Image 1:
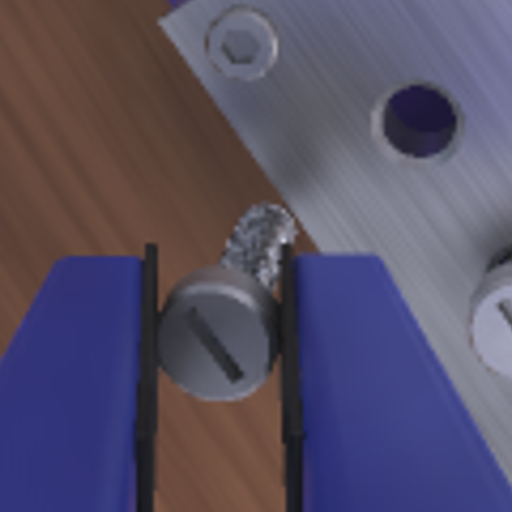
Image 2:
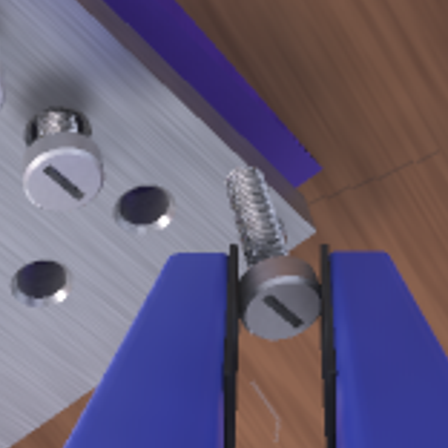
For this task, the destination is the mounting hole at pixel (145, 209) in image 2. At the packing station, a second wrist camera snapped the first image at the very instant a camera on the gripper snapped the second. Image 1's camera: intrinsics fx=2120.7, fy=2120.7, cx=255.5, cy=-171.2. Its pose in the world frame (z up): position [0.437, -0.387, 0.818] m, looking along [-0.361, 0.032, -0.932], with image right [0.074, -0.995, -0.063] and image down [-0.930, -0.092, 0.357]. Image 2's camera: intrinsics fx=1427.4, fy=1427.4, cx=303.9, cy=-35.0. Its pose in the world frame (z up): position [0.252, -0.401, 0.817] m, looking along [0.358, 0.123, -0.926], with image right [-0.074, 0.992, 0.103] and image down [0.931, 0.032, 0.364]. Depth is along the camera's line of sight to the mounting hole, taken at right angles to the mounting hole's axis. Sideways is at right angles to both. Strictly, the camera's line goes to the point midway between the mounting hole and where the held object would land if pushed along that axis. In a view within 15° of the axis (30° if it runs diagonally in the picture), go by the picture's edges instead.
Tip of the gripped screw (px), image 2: x=244, y=180
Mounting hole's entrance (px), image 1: x=417, y=124
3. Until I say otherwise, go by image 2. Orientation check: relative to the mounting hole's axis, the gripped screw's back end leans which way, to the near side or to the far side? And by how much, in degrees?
0.0 degrees
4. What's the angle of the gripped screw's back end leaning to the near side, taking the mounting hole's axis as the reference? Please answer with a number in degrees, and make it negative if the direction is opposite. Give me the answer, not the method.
0.0
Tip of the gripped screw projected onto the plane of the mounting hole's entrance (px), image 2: x=235, y=149
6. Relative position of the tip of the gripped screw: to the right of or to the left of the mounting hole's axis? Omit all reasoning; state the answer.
Right
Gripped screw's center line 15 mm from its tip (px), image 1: x=234, y=301
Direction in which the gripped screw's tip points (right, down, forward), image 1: [0.18, -0.19, 0.96]
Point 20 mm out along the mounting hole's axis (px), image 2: x=167, y=320
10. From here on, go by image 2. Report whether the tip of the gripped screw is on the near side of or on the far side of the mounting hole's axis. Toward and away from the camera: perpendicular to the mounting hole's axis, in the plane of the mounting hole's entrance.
Near side
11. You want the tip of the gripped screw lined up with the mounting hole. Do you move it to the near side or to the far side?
Far side
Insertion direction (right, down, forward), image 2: [-0.22, -0.50, 0.83]
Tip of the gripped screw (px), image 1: x=268, y=229
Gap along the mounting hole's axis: 6.4 mm
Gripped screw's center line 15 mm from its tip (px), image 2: x=268, y=262
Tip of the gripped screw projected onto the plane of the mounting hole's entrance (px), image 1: x=281, y=202
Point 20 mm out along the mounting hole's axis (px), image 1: x=389, y=210
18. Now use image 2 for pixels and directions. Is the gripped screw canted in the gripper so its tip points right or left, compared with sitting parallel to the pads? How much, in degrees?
11.7 degrees left
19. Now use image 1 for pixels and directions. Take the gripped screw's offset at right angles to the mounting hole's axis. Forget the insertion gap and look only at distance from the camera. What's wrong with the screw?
Too far from the camera.
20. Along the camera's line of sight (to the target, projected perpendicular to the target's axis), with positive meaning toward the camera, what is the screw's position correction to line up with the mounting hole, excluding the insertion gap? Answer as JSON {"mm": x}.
{"mm": 11.6}
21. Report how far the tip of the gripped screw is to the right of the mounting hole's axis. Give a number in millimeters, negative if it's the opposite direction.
-8.4
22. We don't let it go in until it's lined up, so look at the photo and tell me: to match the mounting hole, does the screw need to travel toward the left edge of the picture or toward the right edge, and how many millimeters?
Toward the right edge, 8.4 mm
